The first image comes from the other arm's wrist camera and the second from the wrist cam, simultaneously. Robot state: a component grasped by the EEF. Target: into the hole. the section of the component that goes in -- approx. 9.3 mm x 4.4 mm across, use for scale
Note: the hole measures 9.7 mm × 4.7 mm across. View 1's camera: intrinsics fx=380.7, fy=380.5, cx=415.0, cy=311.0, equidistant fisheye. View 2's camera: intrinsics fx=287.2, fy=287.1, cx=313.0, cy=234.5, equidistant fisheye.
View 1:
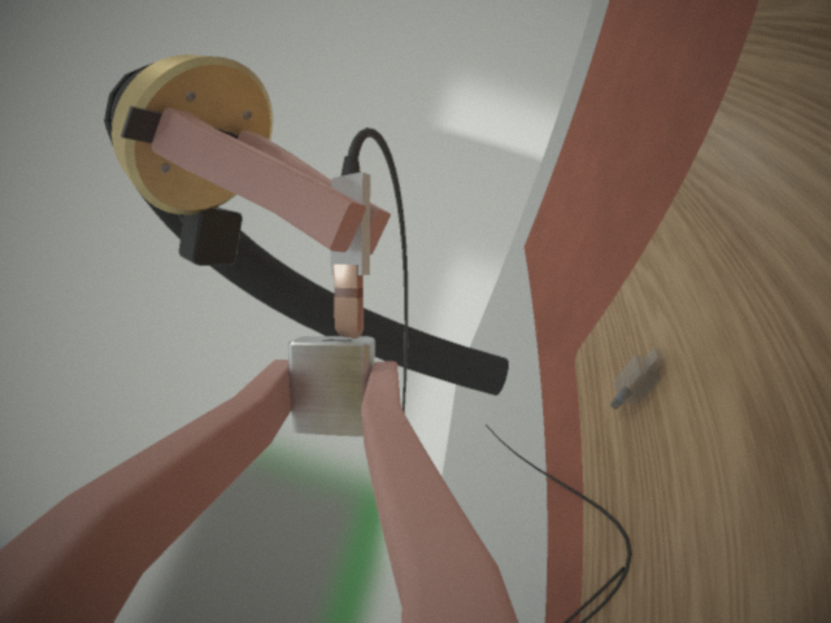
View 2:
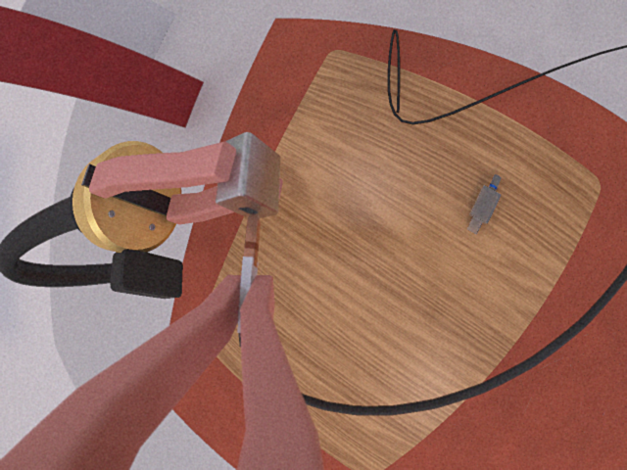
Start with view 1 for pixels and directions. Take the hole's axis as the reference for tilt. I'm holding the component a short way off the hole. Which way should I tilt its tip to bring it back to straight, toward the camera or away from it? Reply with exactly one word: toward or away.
toward
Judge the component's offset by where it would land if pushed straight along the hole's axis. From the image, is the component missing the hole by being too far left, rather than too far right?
No
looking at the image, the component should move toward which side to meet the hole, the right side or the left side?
the left side
